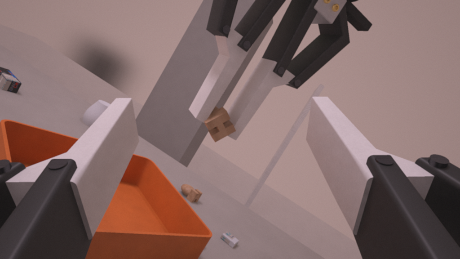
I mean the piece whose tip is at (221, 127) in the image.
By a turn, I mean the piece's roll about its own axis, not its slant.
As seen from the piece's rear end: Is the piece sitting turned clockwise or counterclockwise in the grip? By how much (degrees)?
31.5° counterclockwise
